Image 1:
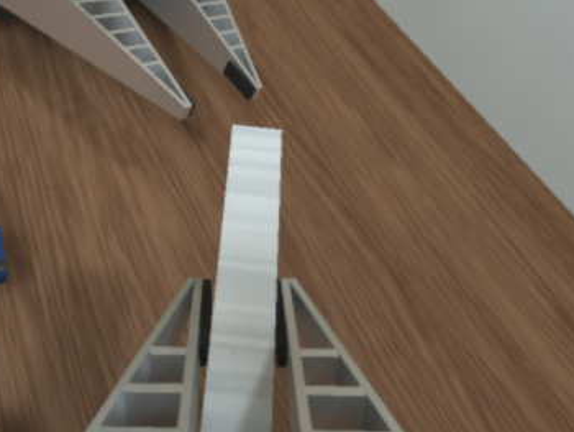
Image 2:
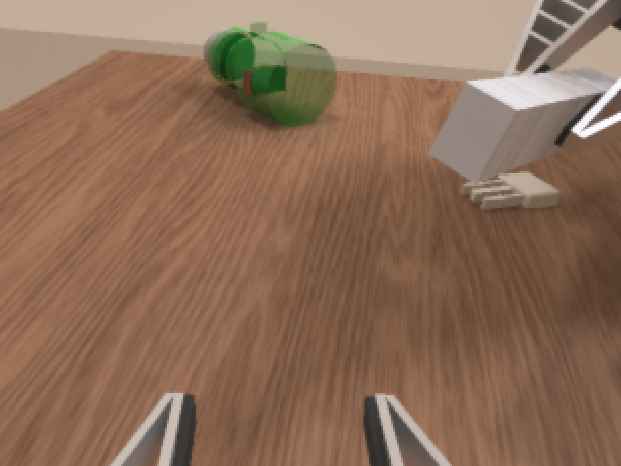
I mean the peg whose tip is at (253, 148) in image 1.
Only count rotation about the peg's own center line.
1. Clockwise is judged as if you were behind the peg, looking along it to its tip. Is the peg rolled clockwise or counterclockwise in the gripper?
clockwise

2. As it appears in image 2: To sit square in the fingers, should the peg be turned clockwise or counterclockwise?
clockwise

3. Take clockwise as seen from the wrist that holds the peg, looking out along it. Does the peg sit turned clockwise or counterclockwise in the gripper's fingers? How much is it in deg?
clockwise, 4.1°
